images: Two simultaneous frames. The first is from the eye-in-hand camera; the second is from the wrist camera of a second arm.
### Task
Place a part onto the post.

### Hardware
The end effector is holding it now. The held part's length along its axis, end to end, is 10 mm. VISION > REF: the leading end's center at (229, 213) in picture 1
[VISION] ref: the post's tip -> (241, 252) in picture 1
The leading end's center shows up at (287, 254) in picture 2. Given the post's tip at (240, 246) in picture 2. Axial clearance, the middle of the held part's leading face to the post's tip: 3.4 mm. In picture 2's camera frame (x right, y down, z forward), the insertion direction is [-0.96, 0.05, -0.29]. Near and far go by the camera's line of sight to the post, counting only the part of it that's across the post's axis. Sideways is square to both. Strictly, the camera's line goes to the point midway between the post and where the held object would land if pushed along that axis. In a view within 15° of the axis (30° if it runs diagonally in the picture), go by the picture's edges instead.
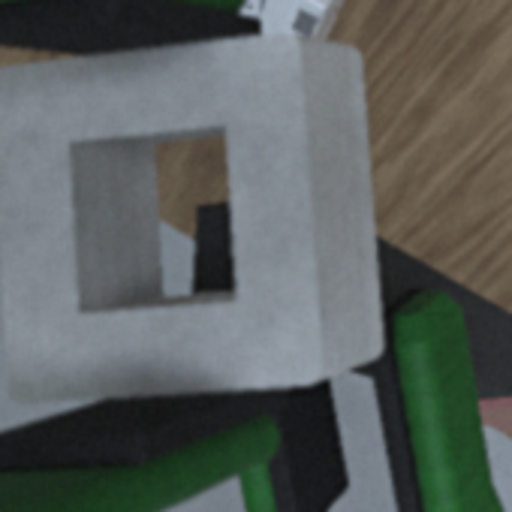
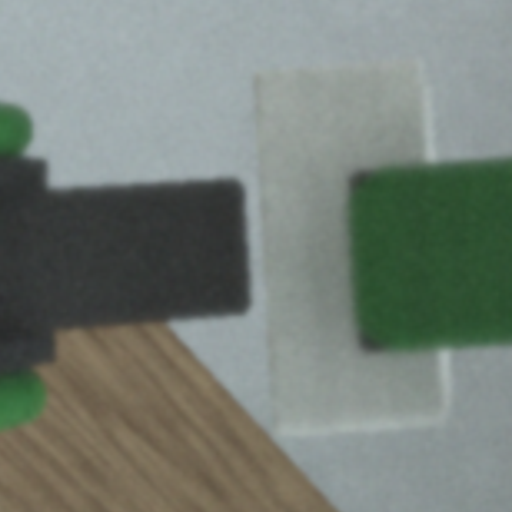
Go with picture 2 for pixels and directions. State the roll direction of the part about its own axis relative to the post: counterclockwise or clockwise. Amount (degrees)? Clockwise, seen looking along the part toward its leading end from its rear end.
2.1 degrees clockwise
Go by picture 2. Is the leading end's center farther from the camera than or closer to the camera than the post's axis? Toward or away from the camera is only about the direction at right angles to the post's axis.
farther
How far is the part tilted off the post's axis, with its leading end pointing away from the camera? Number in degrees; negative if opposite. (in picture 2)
17.1
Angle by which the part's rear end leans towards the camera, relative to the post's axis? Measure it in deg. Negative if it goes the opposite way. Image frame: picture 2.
17.1
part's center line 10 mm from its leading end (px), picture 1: (153, 220)
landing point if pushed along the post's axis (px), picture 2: (236, 257)
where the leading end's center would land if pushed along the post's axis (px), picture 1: (252, 224)
